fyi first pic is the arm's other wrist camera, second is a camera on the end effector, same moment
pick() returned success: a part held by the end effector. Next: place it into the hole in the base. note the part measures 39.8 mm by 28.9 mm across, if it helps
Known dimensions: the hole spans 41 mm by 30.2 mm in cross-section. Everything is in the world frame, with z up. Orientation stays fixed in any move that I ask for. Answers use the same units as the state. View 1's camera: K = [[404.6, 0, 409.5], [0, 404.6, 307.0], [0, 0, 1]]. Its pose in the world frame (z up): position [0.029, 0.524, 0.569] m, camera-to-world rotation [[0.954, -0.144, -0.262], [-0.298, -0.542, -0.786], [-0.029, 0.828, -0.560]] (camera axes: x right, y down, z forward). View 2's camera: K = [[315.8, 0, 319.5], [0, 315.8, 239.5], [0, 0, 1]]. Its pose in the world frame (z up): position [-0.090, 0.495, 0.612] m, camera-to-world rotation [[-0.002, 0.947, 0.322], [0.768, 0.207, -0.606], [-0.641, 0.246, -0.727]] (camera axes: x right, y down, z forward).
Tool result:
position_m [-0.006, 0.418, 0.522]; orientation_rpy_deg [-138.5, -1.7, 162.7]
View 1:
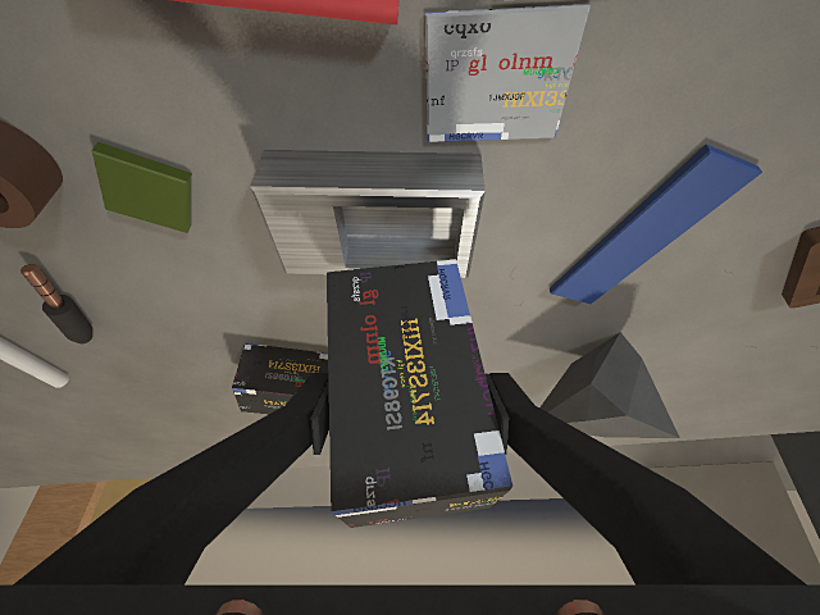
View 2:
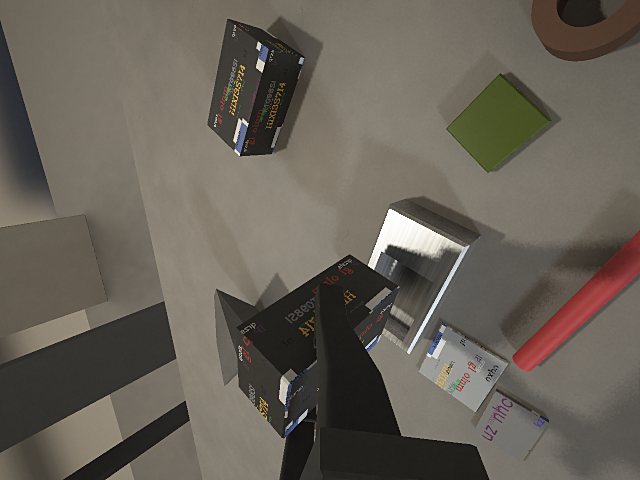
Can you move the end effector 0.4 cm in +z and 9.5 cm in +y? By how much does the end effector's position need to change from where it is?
[0.000, 0.095, 0.004]
